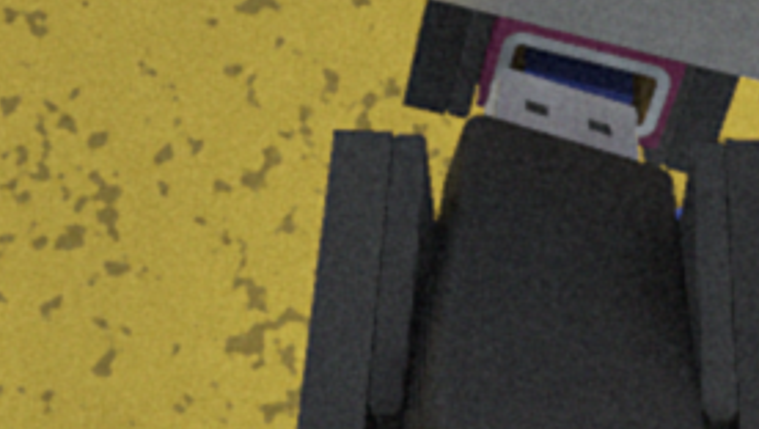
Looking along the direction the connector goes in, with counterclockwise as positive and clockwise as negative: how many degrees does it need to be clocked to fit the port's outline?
3.4°
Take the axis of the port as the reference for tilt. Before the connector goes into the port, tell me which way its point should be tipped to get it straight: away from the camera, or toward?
Toward
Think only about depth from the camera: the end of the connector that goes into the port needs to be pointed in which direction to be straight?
Toward the camera
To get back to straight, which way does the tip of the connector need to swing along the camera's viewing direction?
Toward the camera
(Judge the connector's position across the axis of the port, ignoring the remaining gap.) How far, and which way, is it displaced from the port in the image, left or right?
1.7 mm left
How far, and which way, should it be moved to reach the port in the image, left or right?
1.7 mm right
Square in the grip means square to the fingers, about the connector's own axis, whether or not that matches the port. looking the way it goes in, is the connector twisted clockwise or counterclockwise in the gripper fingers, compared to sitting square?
clockwise
